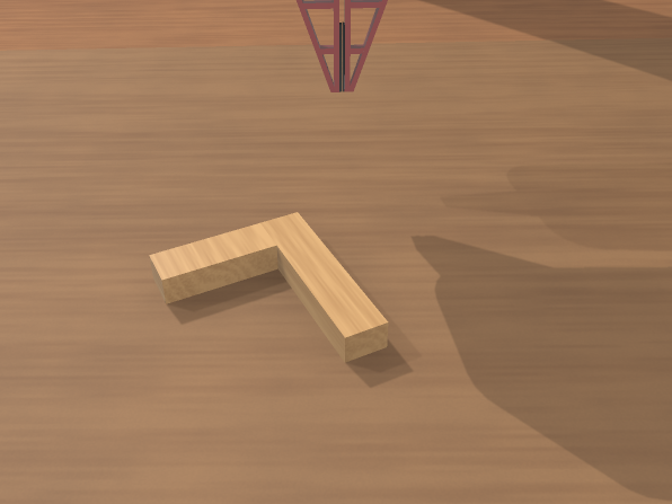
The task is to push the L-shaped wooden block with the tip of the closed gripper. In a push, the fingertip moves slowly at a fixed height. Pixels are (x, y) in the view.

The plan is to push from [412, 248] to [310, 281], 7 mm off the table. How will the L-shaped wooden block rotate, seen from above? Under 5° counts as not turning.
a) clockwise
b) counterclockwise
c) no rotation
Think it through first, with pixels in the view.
In the view, it goes mostly left.
The center of mass is at [277, 273].
The push's line passes below the center of mass.
Pushing left, below the center of mass, turns it clockwise.
Answer: a
